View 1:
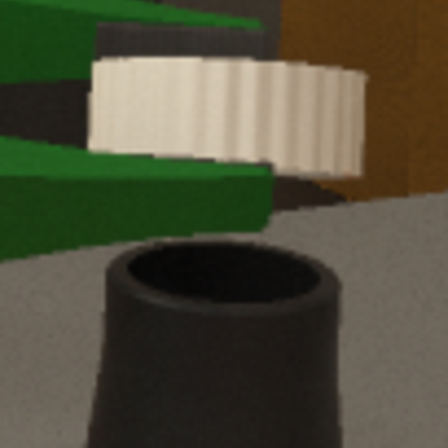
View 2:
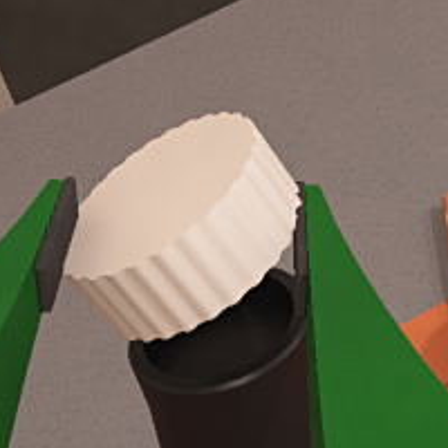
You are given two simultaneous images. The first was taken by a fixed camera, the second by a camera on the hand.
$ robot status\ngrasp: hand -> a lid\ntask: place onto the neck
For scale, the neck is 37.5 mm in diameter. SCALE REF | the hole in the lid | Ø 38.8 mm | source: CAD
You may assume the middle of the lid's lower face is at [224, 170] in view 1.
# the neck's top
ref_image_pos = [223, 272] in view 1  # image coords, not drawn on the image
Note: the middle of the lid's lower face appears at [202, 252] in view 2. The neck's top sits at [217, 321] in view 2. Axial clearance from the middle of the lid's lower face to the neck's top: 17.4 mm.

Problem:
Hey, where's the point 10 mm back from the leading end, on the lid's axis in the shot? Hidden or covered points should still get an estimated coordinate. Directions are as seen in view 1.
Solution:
[226, 106]
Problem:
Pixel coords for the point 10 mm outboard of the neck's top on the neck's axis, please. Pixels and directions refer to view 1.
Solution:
[226, 211]
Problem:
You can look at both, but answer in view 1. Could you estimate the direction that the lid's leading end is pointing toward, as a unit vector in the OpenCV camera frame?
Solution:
[-0.05, 0.99, -0.12]
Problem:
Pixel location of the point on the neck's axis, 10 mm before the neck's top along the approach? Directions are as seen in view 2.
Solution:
[203, 282]
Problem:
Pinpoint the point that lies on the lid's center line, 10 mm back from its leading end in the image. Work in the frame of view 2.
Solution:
[172, 214]
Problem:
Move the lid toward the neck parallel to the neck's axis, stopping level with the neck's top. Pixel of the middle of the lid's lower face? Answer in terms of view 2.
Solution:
[228, 322]
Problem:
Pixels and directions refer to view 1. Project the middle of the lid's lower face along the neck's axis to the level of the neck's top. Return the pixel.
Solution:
[218, 276]
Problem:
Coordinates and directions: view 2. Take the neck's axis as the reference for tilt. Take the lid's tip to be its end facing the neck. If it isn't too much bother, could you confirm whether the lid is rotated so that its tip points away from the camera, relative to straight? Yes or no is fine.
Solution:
No
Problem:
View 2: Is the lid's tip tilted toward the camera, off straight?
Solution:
Yes.
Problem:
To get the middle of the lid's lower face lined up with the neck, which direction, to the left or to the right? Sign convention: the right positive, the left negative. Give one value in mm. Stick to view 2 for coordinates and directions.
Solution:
-2
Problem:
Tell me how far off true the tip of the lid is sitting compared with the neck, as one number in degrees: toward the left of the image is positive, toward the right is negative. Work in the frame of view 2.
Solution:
-16°
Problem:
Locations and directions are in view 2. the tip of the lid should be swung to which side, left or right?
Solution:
left
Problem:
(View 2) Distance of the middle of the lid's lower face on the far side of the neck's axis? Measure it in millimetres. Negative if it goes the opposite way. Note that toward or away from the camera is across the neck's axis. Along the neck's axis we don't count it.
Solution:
-1
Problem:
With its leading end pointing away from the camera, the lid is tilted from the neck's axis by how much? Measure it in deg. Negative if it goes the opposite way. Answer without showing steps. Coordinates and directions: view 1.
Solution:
-17
